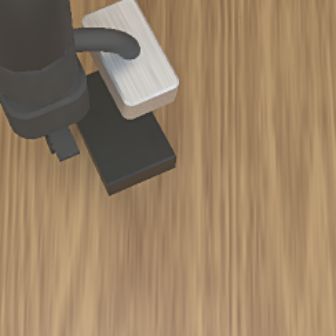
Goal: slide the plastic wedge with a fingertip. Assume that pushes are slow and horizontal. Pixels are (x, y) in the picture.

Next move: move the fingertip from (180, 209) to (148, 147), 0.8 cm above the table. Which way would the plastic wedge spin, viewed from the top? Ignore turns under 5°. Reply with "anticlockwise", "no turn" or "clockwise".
anticlockwise

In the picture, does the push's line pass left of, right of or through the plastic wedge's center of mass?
Right of it

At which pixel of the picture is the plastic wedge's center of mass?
(123, 137)

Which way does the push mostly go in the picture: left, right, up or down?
up
